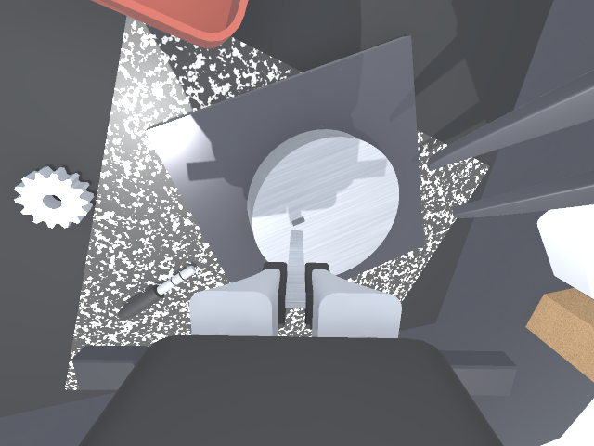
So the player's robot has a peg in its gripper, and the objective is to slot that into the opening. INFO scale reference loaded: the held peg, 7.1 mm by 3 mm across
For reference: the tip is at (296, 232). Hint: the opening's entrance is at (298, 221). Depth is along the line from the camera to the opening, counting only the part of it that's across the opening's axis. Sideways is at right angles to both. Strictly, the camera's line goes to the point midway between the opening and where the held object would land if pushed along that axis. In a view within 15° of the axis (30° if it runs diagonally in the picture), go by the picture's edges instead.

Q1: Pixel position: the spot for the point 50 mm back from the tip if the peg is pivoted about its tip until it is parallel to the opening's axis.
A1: (327, 286)
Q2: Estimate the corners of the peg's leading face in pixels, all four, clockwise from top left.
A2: (290, 230), (302, 230), (302, 235), (290, 235)
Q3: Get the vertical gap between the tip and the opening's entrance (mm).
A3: 11.5 mm
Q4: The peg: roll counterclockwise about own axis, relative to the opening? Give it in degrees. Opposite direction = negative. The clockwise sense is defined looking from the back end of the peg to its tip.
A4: -19
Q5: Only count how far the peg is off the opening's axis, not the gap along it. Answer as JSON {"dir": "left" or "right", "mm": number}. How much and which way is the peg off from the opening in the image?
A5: {"dir": "left", "mm": 4.6}
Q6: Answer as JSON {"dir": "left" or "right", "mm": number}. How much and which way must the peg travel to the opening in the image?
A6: {"dir": "right", "mm": 4.6}
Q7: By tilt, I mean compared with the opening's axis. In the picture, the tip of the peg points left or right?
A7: right
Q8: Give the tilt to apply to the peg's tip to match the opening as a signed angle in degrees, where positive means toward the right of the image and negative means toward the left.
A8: -9°
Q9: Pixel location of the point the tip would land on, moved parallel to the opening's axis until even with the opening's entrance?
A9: (291, 223)
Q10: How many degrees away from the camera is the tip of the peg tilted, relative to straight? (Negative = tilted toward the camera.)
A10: 18°
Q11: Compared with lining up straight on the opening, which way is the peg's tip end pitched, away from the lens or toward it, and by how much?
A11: Away from the lens, 18°
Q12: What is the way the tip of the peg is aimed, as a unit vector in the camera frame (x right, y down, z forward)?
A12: [0.00, -0.29, 0.96]
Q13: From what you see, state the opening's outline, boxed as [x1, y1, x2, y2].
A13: [291, 216, 305, 226]
